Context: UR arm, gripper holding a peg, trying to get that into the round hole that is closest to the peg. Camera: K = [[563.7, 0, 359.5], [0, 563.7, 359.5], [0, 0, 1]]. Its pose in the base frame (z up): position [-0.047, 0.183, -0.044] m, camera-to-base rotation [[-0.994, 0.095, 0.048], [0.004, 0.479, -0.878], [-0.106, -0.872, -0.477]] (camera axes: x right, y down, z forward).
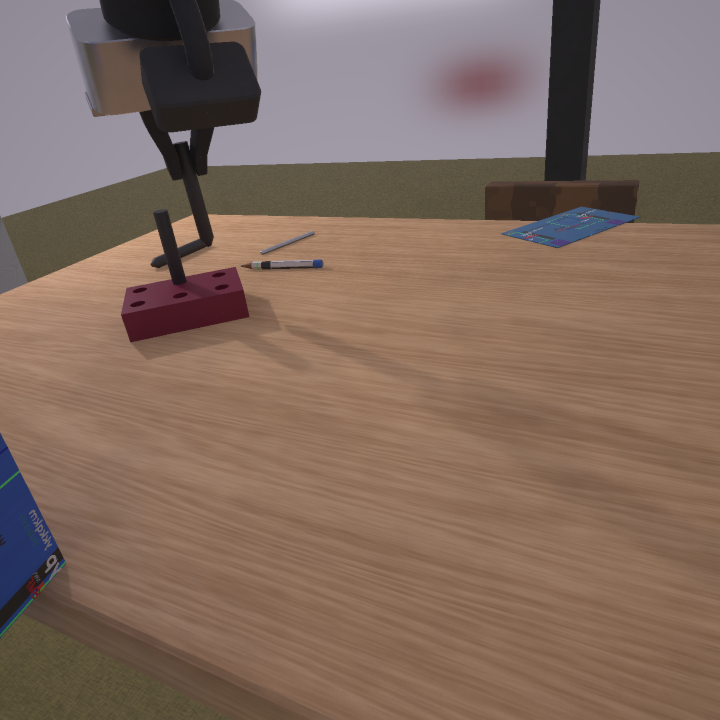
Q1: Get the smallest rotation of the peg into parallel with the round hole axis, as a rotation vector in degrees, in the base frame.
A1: [0, -2, 0]
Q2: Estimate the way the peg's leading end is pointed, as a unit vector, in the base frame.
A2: [-0.04, -0.01, -1.00]
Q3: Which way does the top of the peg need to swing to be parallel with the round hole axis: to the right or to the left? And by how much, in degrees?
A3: right, 2°
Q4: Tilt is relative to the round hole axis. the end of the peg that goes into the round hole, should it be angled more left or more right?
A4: left
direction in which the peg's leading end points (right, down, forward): [0.15, 0.86, 0.48]
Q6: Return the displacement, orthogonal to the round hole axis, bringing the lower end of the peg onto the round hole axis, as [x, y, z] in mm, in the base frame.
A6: [-1.5, -2.1, 0.0]
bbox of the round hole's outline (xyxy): [211, 272, 225, 277]
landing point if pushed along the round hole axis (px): (216,275)
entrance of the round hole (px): (218,274)
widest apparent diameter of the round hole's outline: 14 px
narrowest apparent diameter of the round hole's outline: 4 px
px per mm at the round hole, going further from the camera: 0.4
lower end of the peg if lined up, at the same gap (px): (211,245)
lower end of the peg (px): (209,246)
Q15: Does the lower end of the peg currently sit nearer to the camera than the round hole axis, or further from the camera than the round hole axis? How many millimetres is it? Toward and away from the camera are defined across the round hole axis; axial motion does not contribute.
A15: Can't tell exactly from this view: somewhere between 4 mm nearer and 8 mm further. A closer look or another angle would help.
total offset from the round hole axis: 3 mm
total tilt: 2°
